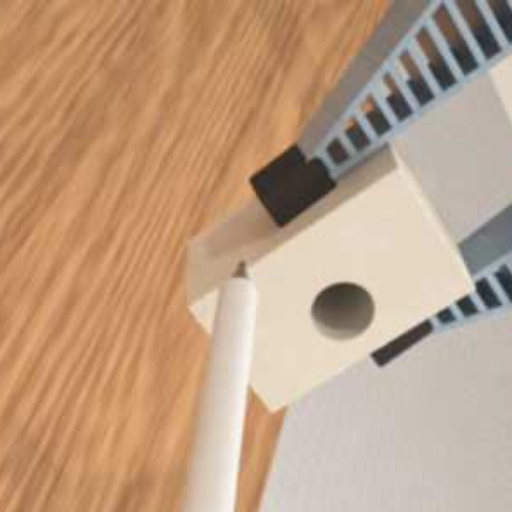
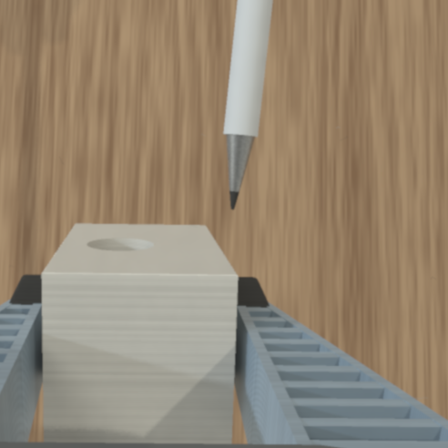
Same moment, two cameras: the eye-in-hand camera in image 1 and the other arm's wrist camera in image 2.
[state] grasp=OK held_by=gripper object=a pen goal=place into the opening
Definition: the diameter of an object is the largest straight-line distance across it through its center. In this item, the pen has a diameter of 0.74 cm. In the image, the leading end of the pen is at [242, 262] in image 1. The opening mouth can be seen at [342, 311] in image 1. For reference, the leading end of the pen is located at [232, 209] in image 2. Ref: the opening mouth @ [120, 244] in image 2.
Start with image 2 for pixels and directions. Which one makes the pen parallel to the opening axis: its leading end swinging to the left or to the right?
Right

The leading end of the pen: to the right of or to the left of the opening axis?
Right

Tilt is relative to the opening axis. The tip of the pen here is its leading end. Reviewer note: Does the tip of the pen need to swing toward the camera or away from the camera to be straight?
The tip needs to swing 3° away from the camera.

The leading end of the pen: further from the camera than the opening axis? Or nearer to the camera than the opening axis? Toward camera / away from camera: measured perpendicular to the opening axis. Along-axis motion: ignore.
Further
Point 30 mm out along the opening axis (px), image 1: [358, 382]
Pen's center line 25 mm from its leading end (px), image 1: [234, 315]
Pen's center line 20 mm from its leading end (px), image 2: [242, 117]
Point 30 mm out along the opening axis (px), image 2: [121, 94]
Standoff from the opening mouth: 6.2 mm
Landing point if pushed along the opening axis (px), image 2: [231, 237]
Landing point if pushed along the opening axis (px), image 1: [241, 250]
